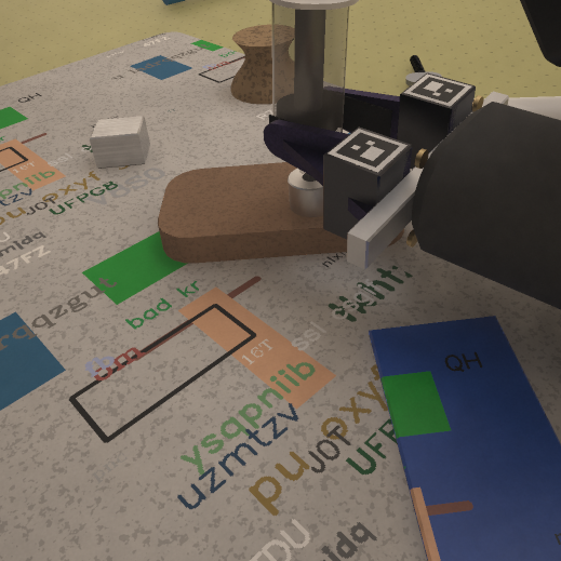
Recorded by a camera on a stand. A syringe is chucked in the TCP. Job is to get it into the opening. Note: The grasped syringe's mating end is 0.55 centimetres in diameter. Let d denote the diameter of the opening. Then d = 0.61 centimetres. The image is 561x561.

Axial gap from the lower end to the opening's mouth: 1 mm
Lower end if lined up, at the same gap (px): (311, 172)
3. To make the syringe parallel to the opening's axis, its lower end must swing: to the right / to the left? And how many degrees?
Right, 4°
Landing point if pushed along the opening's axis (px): (306, 175)
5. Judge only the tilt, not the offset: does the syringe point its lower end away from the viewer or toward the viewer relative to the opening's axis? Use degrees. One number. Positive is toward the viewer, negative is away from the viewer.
-1
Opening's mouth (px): (311, 176)
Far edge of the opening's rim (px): (311, 171)
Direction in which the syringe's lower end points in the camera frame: [-0.01, 0.84, 0.54]
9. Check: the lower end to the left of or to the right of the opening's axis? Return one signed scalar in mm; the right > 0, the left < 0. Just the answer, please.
-1
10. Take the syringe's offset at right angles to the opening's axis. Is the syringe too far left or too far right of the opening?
left
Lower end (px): (306, 171)
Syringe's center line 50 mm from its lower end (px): (310, 24)
